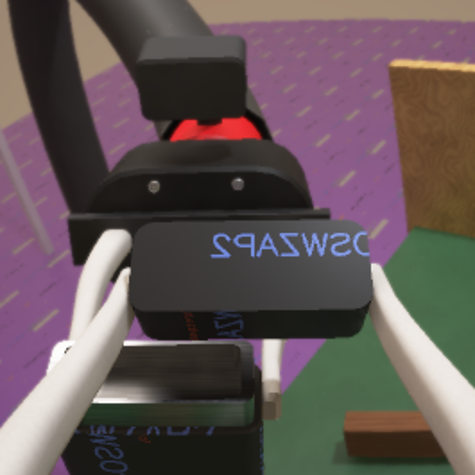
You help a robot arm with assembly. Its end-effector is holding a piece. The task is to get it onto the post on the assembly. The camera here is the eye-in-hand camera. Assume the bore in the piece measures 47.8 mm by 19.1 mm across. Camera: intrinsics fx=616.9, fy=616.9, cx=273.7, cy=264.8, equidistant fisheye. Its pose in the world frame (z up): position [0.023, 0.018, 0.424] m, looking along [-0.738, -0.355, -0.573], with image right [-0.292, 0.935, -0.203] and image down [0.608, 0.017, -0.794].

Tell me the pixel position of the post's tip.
(147, 371)
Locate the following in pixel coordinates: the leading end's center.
(251, 296)
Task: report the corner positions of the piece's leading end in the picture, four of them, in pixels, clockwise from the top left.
(146, 257), (357, 254), (365, 338), (139, 340)
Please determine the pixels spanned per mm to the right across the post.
4.5
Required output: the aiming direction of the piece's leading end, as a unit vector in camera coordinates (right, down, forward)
[-0.01, 0.51, 0.86]
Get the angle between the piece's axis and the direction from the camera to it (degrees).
28
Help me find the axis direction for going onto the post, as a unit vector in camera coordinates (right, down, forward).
[0.00, 0.77, 0.64]
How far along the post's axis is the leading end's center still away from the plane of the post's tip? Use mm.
7 mm
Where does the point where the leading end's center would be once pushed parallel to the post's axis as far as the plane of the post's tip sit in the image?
(252, 318)
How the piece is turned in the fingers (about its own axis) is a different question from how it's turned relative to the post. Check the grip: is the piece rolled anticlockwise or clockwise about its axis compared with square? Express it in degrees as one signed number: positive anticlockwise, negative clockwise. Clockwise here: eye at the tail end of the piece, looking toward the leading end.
0
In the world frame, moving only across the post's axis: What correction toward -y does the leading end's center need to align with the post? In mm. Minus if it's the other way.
16
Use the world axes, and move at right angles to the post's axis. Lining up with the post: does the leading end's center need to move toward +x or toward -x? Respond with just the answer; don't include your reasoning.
+x
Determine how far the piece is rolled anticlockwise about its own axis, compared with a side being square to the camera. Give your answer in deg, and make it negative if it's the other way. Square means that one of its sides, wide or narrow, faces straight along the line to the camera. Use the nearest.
-2
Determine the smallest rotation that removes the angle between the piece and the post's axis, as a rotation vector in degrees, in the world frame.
[6, -19, 4]
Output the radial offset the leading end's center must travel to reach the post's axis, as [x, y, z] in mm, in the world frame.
[22.6, -16.3, 3.6]
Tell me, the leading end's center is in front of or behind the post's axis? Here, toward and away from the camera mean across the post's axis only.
behind
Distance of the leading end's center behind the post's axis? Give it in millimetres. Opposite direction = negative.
13
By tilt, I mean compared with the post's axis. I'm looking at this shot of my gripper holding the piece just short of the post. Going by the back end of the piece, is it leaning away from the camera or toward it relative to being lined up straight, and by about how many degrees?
Toward the camera, 20°
